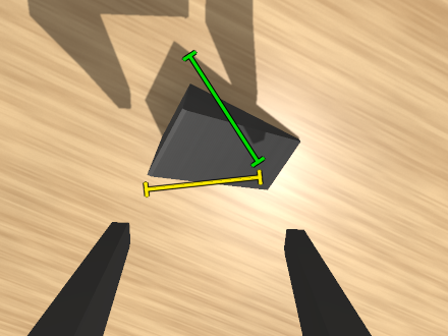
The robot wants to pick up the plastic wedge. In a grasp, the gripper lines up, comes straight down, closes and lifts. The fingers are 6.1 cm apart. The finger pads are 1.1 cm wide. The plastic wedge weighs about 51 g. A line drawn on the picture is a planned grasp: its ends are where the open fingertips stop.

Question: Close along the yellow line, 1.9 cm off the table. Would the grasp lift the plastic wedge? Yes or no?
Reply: No
